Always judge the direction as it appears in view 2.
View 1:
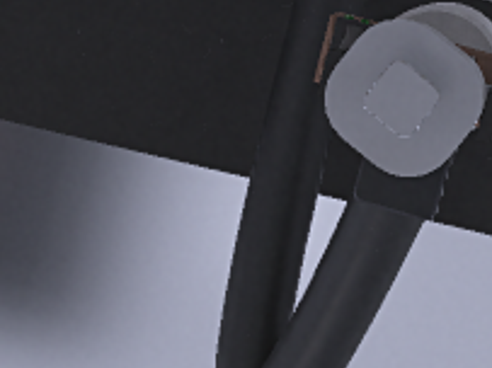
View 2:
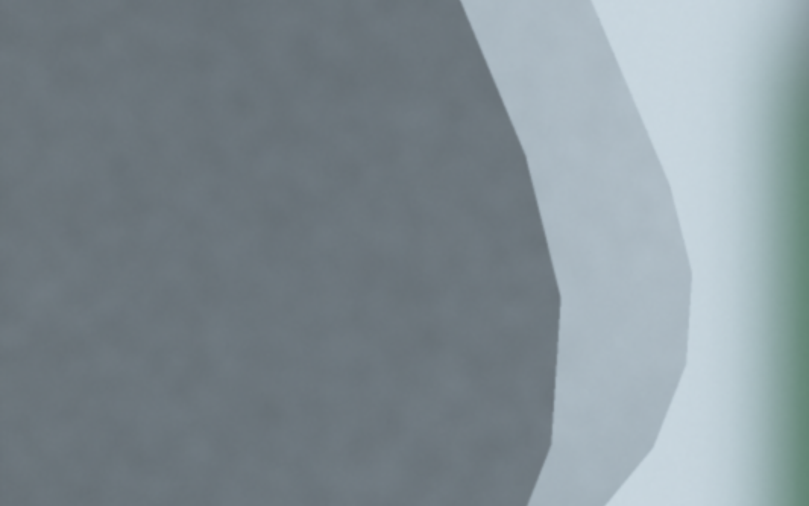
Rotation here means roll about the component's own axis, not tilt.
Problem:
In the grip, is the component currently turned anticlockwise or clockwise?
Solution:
anticlockwise
